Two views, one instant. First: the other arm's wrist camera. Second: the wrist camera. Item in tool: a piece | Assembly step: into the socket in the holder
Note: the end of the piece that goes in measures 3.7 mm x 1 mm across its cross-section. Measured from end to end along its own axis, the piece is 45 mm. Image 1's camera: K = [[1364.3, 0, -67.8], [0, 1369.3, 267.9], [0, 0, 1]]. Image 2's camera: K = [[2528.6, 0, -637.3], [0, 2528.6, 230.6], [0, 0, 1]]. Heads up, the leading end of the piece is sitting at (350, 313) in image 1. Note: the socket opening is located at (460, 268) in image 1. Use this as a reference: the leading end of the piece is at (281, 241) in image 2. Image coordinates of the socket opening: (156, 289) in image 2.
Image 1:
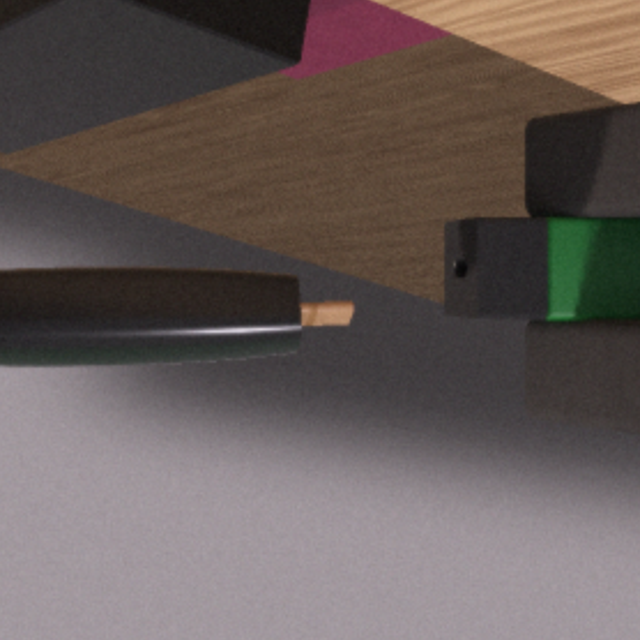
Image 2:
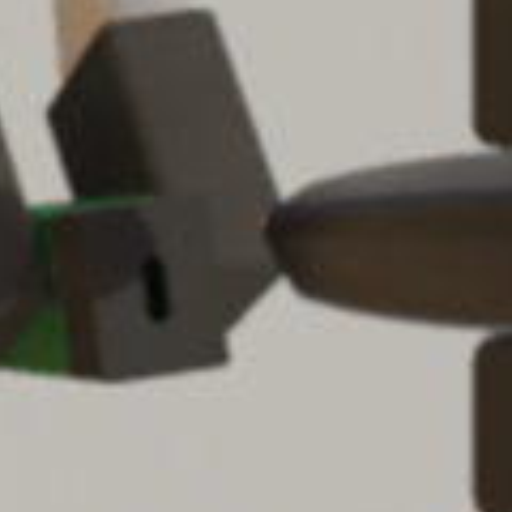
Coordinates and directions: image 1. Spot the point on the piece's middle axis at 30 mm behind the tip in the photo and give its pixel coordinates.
(3, 318)

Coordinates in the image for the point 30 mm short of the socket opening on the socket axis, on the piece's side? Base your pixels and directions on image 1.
(113, 268)

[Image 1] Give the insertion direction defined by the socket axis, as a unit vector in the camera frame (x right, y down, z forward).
[0.99, 0.00, -0.13]

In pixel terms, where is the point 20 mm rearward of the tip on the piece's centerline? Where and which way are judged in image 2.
(470, 241)

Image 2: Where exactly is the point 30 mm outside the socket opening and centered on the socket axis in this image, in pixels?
(404, 296)

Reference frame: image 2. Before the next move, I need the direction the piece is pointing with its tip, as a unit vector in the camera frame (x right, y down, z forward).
[-0.14, 0.00, 0.99]

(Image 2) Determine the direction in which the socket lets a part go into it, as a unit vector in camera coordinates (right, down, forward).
[-0.12, 0.01, 0.99]

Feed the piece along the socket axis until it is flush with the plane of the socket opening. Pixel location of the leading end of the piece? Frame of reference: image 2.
(208, 242)

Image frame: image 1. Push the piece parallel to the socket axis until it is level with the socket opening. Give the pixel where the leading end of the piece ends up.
(467, 313)

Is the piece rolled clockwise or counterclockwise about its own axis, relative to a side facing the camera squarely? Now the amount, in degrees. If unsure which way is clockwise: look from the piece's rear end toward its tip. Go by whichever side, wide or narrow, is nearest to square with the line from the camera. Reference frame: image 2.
counterclockwise, 32°

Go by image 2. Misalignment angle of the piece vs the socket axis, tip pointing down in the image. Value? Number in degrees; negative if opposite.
0

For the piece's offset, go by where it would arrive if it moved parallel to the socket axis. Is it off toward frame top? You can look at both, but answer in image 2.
Yes

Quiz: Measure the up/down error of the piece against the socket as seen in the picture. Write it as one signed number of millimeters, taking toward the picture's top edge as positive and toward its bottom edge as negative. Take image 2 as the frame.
+3.0 mm

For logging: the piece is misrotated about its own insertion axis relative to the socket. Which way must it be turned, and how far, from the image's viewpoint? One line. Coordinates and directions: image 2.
clockwise 24 degrees

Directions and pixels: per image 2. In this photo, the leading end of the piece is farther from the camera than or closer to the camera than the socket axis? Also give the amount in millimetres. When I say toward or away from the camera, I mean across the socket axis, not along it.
farther, 3.5 mm

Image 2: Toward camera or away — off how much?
3.5 mm away from the camera.

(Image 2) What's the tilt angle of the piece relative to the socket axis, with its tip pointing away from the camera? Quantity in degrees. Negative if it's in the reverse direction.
-1

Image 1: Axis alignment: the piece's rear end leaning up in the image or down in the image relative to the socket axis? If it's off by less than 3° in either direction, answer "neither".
neither

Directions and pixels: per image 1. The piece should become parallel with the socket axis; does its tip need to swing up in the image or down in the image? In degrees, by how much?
down, 1°
